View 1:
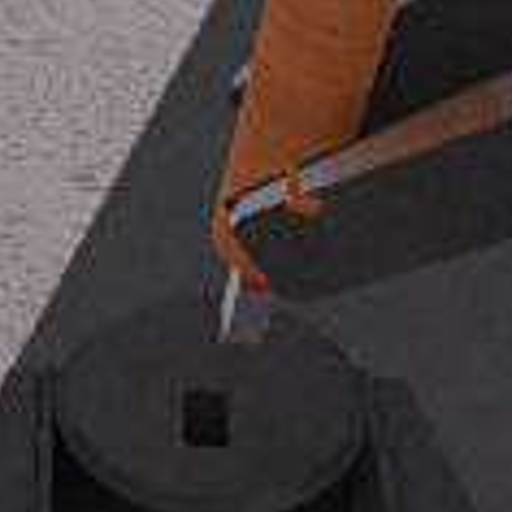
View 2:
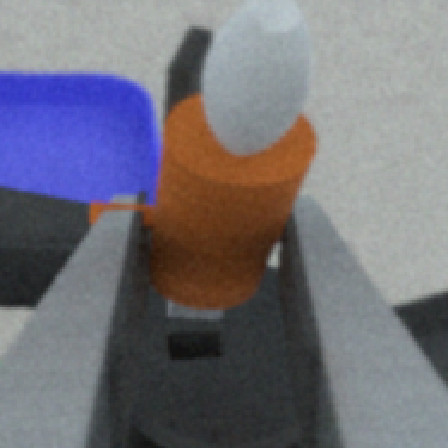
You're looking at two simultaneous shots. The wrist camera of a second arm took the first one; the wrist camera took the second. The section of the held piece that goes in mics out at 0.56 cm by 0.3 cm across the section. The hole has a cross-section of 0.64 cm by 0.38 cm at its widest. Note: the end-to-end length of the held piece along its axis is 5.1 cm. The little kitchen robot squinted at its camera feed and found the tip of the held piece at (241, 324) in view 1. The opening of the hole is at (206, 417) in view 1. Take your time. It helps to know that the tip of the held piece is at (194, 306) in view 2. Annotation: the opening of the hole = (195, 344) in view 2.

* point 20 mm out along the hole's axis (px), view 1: (224, 243)
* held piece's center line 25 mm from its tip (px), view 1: (314, 61)
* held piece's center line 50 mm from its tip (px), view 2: (273, 19)
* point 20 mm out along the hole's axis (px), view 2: (193, 244)
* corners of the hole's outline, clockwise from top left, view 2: (167, 331), (221, 329), (223, 356), (168, 359)
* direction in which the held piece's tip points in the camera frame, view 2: [-0.13, 0.45, 0.88]
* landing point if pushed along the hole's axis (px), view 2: (195, 359)
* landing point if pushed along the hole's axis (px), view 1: (230, 418)
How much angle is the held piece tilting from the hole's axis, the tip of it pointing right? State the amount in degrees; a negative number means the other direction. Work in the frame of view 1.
-8
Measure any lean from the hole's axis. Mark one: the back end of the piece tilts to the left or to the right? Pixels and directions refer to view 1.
right
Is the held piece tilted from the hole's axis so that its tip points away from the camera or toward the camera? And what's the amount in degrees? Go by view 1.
toward, 8 degrees
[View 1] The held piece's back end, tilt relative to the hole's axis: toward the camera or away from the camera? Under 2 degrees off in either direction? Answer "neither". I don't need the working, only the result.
away
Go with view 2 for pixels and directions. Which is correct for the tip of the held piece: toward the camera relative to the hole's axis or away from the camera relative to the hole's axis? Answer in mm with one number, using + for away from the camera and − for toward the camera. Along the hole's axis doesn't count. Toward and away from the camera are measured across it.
-2.1
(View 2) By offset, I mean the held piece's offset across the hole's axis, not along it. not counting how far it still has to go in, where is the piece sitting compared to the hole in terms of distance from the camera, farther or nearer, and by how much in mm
nearer, 2.1 mm
